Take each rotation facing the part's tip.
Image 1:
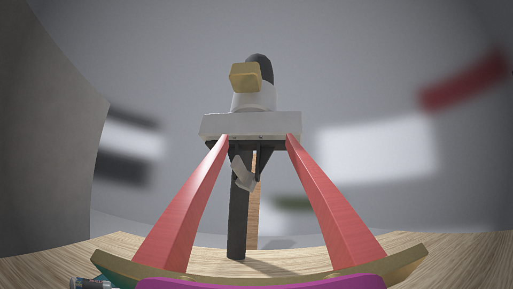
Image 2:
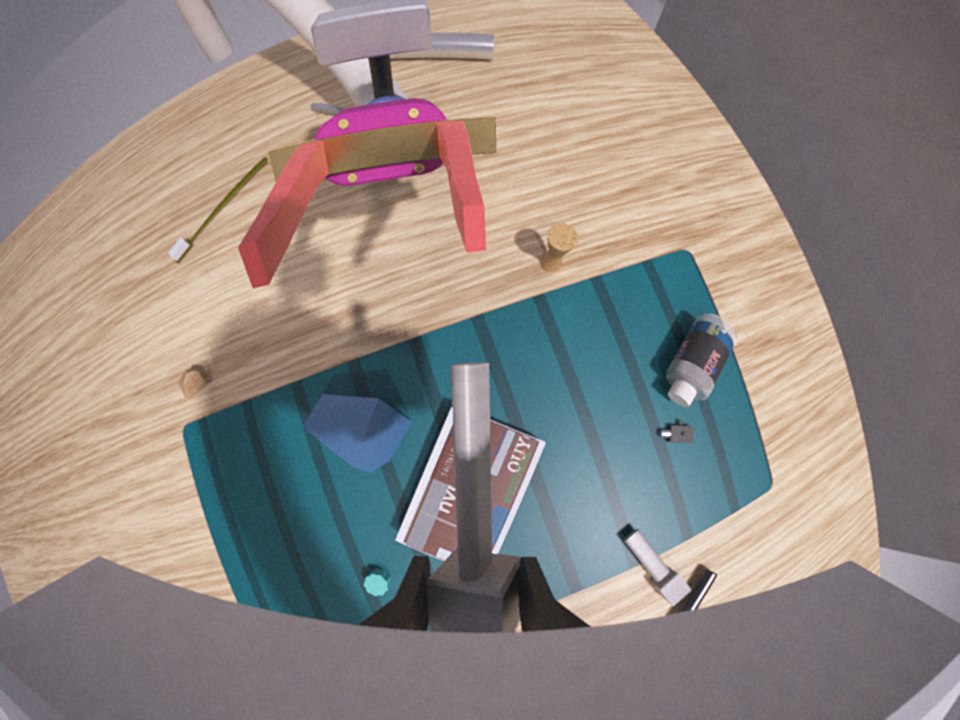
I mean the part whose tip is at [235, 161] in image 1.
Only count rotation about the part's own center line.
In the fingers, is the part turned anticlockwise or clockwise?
Clockwise

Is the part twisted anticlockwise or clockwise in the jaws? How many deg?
Clockwise, 20 degrees

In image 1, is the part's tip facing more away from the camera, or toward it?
Toward
